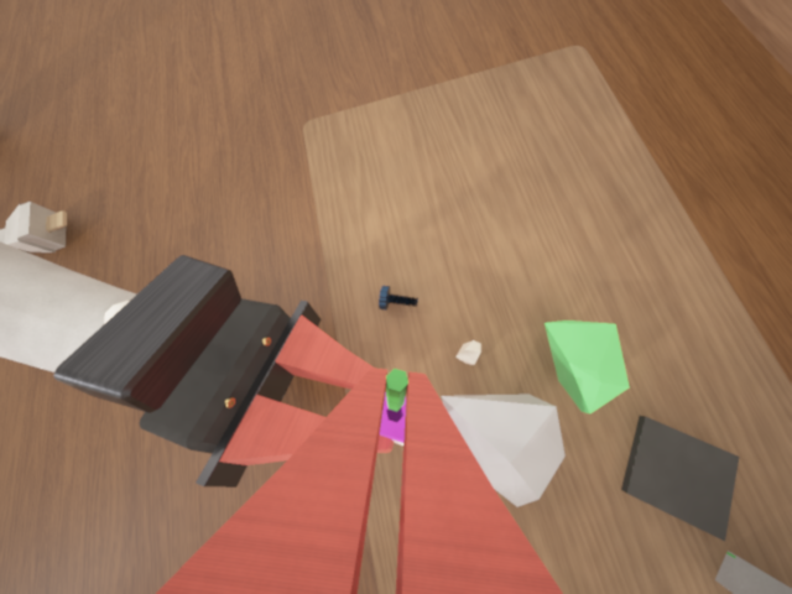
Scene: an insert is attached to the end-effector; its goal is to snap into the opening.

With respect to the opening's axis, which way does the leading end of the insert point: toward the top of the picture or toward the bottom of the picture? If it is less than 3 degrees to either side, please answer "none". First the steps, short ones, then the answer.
Leading end at (395, 401)
30 mm back along its center line: (397, 381)
If it were straight, that would be at (397, 381)
The difference has a component of 0.0 px toward the top of the picture
At about 3.3 px/mm, that's 0.0 / 3.3 = 0.0 mm
Its rear end leans asin(0.0 / 30) = 0° that way
=> none
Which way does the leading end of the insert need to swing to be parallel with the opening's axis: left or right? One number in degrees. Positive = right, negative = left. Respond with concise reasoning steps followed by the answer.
Leading end at (395, 401)
30 mm back along its center line: (397, 381)
If it were straight, that would be at (397, 381)
The difference has a component of 0.0 px right
At about 3.26 px/mm, that's 0.0 / 3.26 = 0.0 mm
Its rear end leans asin(0.0 / 30) = 0° that way
=> 0
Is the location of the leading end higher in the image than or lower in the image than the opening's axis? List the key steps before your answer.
Leading end at (395, 401), opening at (394, 413)
Gap along the axis ≈ 17.3 mm
Pushed straight in, it lands at (394, 410)
Its miss has a component of 3.0 px toward the top of the picture
Scale that way ≈ 2.36 px/mm
Offset = 3.0 / 2.36 = 1.3 mm
=> Higher
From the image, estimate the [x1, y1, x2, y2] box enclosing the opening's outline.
[386, 403, 403, 422]
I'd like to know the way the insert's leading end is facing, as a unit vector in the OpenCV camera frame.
[-0.02, 0.54, 0.84]
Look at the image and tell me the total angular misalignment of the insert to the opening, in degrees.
0 degrees
